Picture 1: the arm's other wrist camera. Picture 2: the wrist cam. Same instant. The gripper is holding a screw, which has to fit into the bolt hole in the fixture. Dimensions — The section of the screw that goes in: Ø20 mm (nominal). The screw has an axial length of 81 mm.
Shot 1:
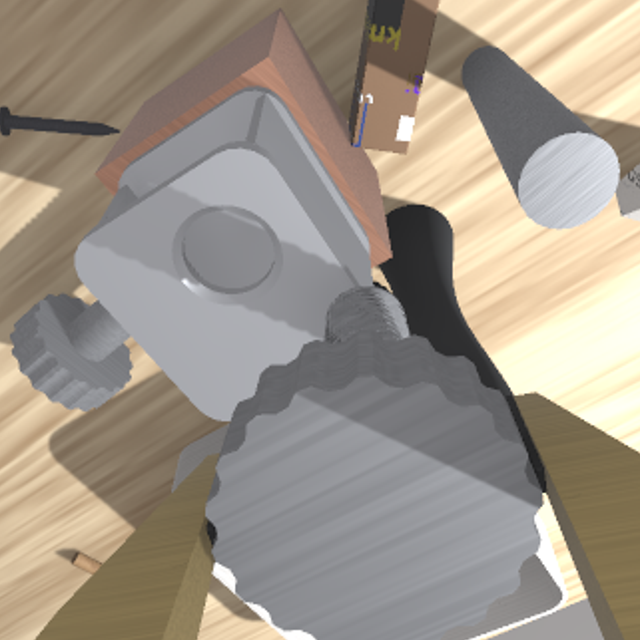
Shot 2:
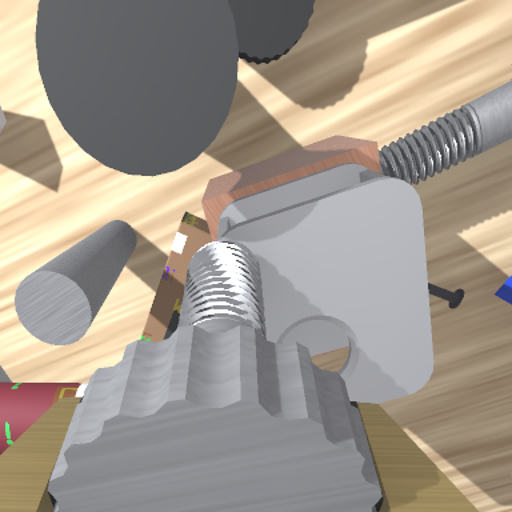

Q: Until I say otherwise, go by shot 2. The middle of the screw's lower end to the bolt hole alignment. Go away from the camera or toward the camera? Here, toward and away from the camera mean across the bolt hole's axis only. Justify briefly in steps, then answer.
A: Shot 2: leading end at (223, 275), bolt hole at (315, 357)
Shot 1: leading end at (366, 322), bolt hole at (227, 257)
Let g be the gap along the axis, d the offset away from shot 2's camera, and s the offset to the right in shot 2
s ≈ -20.5 mm
In shot 2 it looks -29.0 mm out along the axis: 0.43 g + 0.89 d + 0.14 s = -29.0
In shot 1 it looks 7.2 mm out along the axis: 0.46 g - 0.64 d + 0.62 s = 7.2
Solving: g = 1.5 mm, d = -30.1 mm
=> Away

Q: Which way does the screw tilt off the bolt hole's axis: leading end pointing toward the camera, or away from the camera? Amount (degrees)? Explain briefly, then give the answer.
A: If it were straight, the screw would be seen about 15° from end-on
It's seen about 25° from end-on
Its rear end leans 25 - 15 = 10° away from the camera, so its leading end points toward the camera
=> Toward, 10°

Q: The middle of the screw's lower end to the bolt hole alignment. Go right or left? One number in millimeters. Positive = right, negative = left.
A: +20.5

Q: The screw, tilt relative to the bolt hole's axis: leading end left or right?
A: Right
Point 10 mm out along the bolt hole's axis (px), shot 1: (223, 278)
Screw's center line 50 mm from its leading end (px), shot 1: (369, 422)
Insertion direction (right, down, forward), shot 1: [-0.01, -0.59, 0.81]
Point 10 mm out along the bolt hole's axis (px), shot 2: (320, 371)
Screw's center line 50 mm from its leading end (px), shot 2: (219, 392)
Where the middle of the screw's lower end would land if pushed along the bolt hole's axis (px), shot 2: (223, 273)
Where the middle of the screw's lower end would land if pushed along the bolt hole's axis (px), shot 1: (365, 318)
